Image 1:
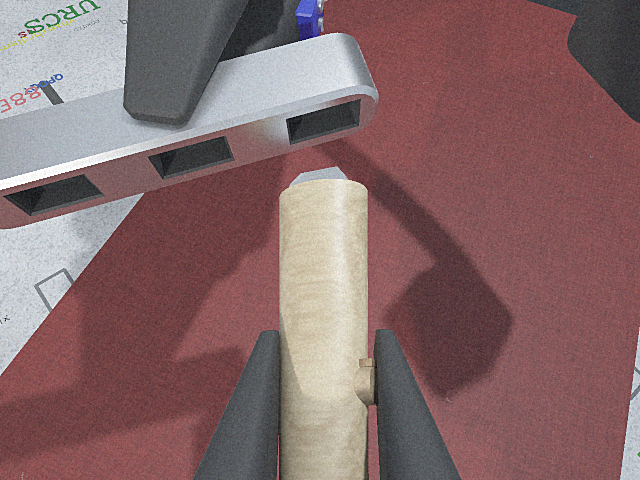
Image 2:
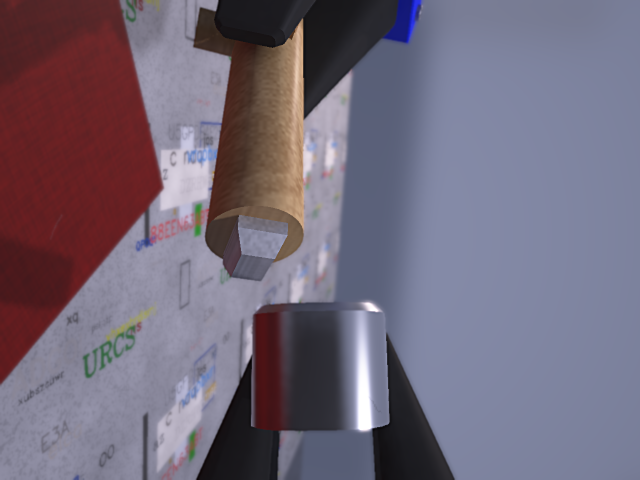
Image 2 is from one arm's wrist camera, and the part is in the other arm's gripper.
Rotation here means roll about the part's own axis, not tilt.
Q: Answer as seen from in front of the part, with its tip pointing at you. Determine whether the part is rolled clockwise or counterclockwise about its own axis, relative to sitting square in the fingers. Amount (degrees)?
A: 20° clockwise
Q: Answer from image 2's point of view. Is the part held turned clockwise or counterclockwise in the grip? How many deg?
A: 20° clockwise
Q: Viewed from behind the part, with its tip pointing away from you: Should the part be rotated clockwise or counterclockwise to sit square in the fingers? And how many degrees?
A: 20° clockwise
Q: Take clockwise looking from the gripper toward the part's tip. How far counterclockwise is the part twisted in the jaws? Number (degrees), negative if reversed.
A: 20
